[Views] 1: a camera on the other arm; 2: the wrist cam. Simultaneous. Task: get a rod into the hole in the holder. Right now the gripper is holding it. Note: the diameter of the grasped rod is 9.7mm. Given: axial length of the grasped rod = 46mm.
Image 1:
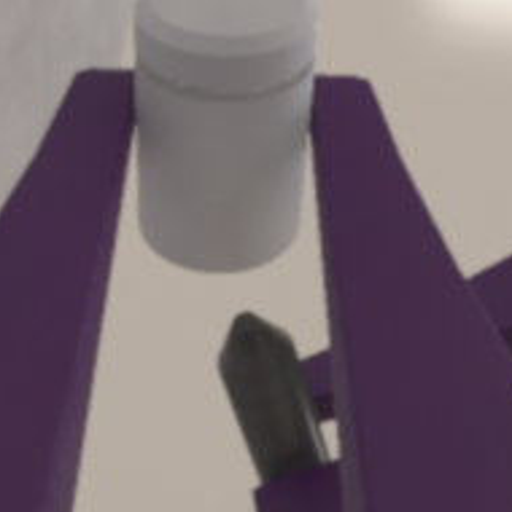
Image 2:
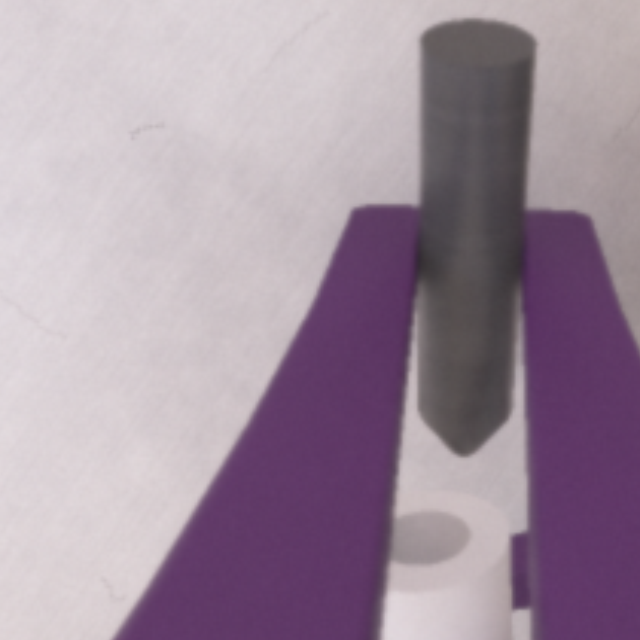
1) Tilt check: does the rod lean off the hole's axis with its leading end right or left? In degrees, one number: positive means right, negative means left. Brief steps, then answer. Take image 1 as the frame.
Leading end at (244, 321)
20 mm back along its center line: (282, 431)
If it were straight, that would be at (238, 431)
The difference has a component of 43.7 px right
At about 7.81 px/mm, that's 43.7 / 7.81 = 5.6 mm
Its rear end leans asin(5.6 / 20) = 16° that way, so its leading end points left
Final answer: -16

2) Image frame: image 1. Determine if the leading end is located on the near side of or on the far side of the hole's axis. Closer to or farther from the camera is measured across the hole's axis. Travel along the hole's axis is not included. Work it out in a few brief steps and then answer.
Image 1: leading end at (244, 321), hole at (219, 215)
Image 2: leading end at (463, 445), hole at (424, 537)
Let g be the gap along the axis, d the offset away from image 1's camera, and s the offset to the right in image 1
s ≈ 3.4 mm
In image 1 it looks 12.2 mm out along the axis: 0.75 g - 0.66 d + 0.01 s = 12.2
In image 2 it looks 4.6 mm across the axis (right is positive): -1.0 d + 0.07 s = 4.6
Solving: g = 12.4 mm, d = -4.4 mm
Final answer: Near side
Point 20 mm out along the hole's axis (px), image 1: (215, 336)
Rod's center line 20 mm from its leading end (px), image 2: (469, 292)
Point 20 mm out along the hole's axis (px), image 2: (415, 369)
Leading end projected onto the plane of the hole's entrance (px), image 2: (468, 549)
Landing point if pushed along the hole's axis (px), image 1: (248, 242)
